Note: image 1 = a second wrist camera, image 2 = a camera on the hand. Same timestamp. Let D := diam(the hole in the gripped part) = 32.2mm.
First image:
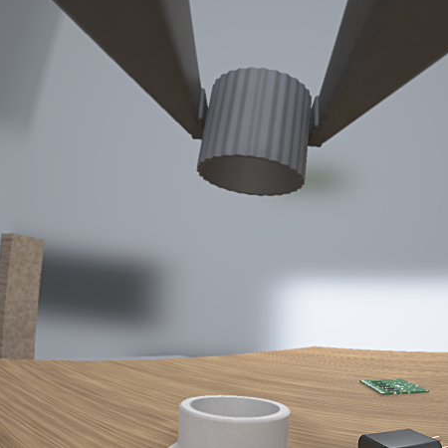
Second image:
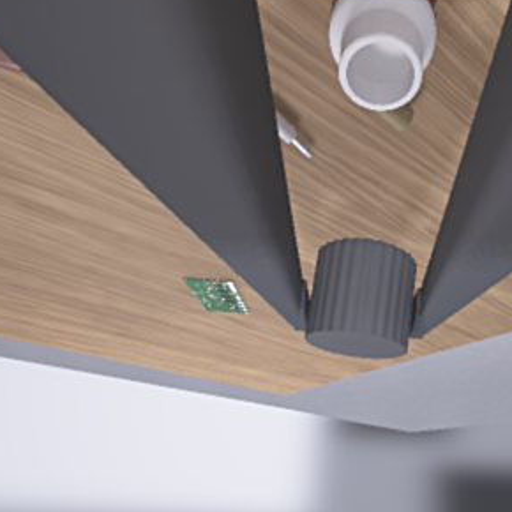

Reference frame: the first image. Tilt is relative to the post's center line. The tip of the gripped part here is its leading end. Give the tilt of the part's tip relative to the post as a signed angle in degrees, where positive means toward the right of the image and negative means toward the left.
-4°

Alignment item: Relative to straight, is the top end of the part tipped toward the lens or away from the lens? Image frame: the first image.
The top end is tipped 5° away from the lens.

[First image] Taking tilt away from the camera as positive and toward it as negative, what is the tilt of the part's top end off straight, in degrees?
+5°

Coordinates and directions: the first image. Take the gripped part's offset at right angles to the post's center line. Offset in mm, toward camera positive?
-12.4 mm

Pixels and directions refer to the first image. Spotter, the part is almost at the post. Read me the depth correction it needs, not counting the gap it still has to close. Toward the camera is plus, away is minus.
+12.4 mm
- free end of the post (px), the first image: (234, 406)
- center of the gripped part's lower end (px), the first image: (250, 177)
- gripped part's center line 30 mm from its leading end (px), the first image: (261, 99)
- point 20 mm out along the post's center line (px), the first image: (238, 338)
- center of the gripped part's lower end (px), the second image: (367, 262)
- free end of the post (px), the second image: (380, 76)
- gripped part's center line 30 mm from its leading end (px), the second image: (356, 342)
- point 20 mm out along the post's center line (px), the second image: (377, 119)
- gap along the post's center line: 71.1 mm
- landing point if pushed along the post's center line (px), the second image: (376, 104)
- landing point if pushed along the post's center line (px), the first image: (237, 397)
